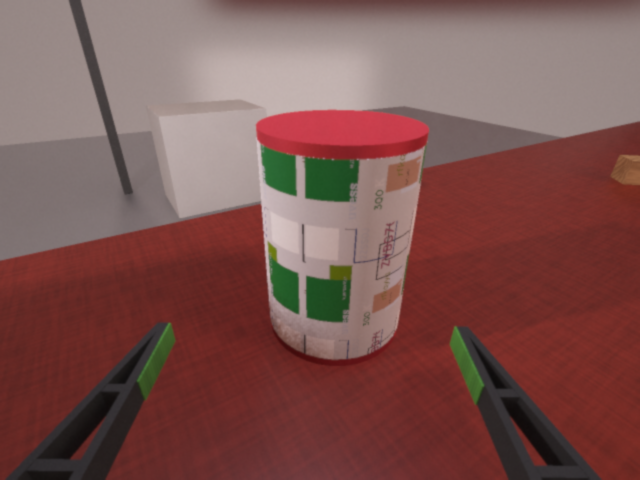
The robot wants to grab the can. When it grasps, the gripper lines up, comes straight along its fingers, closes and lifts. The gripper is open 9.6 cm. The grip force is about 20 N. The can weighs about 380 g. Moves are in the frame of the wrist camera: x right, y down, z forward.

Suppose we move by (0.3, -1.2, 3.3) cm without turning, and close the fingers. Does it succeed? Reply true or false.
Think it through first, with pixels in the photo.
Open fingertips: (211, 284) and (430, 286)
Their height above the table: 4.8 cm
Way in: clear.
The fingers overlap it by 0.3 cm from their tips.
They only catch its edge, so the first finger pushes it aside.
Answer: false
